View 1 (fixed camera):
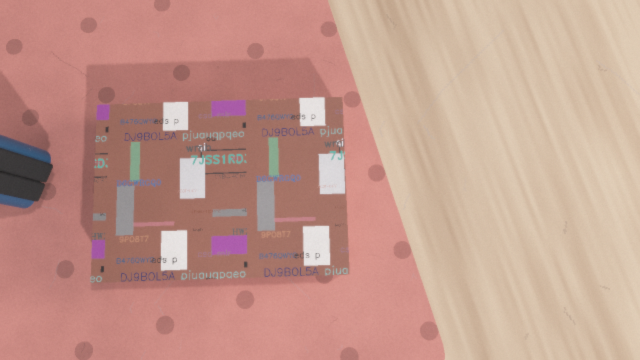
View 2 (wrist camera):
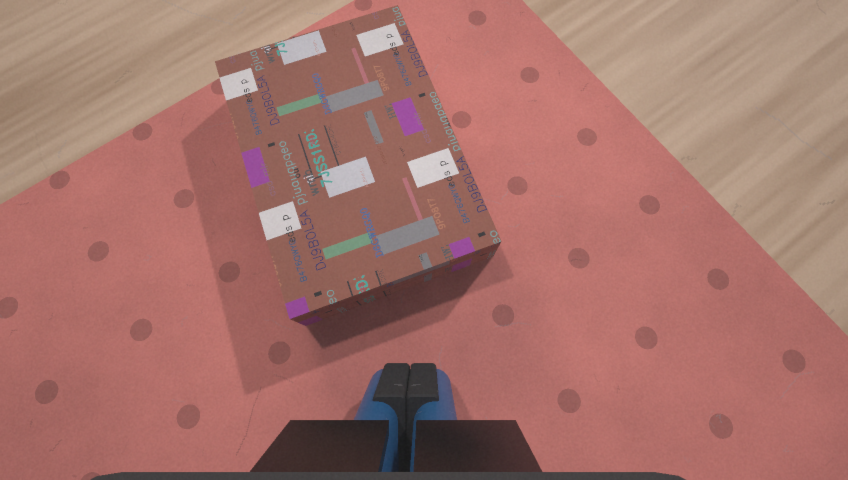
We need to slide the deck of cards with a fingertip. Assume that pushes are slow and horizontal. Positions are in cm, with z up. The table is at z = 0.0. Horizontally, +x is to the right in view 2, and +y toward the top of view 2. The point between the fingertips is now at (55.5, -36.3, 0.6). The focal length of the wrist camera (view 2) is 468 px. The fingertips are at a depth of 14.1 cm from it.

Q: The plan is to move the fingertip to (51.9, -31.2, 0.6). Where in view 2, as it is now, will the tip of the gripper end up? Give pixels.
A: (304, 241)

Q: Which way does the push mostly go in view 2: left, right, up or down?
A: up

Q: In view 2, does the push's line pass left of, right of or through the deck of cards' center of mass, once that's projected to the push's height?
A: Left of it

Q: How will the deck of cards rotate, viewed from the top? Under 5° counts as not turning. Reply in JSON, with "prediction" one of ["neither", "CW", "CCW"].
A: {"prediction": "CW"}

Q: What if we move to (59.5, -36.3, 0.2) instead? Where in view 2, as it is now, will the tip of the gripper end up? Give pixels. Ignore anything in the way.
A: (539, 403)

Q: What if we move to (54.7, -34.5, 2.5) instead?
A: (380, 339)

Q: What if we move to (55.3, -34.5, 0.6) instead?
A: (403, 344)

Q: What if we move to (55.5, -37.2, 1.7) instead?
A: (408, 441)

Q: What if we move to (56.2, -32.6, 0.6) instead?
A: (433, 285)
